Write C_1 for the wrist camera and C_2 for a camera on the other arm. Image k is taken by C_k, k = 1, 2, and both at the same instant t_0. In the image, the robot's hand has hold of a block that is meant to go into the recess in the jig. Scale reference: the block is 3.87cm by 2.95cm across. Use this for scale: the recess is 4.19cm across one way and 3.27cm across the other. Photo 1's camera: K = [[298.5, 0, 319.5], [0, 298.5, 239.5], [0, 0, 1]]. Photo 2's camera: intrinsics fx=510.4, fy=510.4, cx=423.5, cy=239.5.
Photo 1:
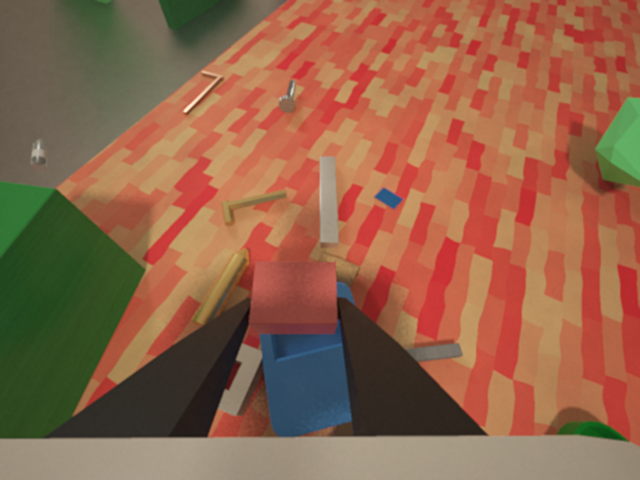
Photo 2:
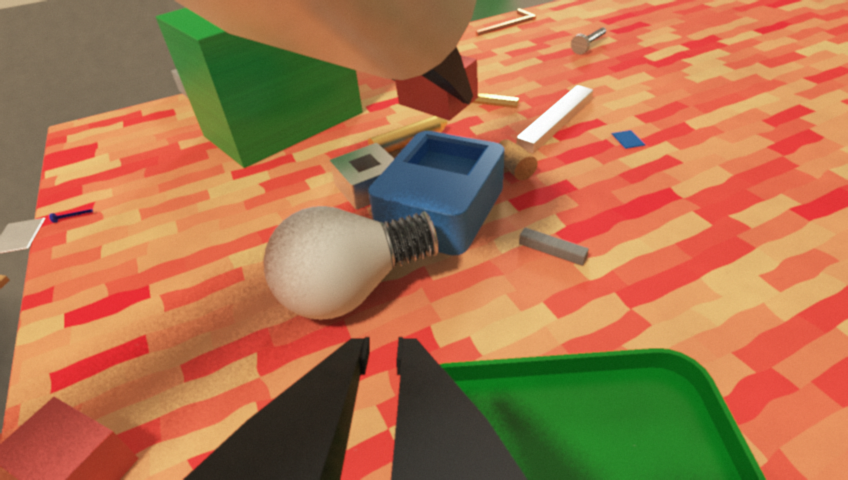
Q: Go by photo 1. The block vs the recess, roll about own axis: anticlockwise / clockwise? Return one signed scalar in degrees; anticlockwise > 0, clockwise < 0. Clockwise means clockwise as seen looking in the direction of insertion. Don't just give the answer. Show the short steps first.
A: Across its leading end, its midline runs from [260, 305] to [333, 305]
Matched to the recess, that would run from [260, 313] to [332, 297]
So it's rolled about 13° clockwise
Answer: -13
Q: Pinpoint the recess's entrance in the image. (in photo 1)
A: [306, 323]
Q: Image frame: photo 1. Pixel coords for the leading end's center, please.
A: [297, 305]
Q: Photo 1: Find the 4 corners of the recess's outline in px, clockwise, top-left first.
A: [269, 306], [331, 292], [344, 341], [277, 358]
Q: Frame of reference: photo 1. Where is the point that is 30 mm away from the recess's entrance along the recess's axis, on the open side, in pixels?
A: [304, 308]
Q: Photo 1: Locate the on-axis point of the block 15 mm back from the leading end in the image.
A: [295, 297]
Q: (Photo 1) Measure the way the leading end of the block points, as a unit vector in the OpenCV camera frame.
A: [-0.02, 0.46, 0.89]
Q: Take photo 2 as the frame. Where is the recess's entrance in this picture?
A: [446, 153]
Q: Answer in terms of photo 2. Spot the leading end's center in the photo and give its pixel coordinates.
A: [438, 101]
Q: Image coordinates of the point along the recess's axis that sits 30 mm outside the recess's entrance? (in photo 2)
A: [444, 111]
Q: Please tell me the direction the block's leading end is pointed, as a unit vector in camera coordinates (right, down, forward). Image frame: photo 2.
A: [0.10, 0.70, 0.70]
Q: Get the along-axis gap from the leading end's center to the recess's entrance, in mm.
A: 36.3
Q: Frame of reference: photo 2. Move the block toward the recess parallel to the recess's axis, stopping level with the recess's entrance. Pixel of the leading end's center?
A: [440, 152]
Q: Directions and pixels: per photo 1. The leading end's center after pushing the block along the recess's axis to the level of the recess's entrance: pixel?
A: [300, 324]
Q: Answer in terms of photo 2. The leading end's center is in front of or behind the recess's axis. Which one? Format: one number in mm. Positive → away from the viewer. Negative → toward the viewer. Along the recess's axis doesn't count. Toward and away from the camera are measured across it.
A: 1.8
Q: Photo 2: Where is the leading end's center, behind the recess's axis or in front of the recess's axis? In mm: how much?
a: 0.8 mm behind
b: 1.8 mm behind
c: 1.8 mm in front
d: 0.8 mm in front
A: b
